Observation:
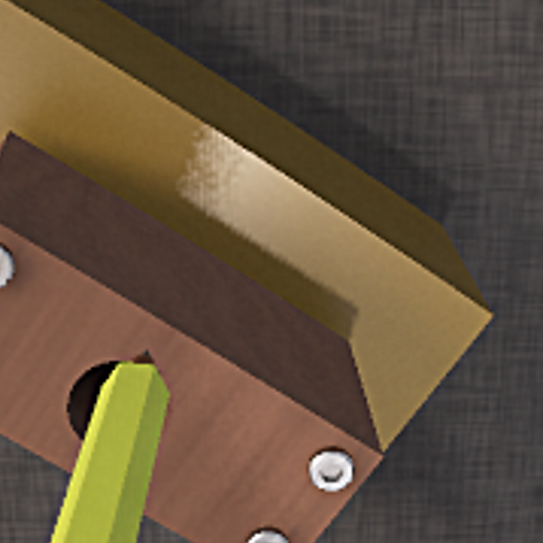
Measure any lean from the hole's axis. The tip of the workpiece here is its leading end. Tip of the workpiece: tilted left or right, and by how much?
Right by 6°
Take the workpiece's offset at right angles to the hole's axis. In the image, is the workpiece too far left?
No
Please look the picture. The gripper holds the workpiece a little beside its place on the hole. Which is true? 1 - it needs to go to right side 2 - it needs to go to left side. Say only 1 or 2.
2
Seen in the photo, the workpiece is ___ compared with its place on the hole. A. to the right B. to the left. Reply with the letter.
A
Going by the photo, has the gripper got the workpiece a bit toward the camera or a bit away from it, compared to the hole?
A bit toward the camera, 12.2 mm.
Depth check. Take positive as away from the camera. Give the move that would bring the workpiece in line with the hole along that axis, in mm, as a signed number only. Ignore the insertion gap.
+12.2
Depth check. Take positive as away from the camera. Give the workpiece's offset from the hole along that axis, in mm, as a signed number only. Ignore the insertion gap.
-12.2
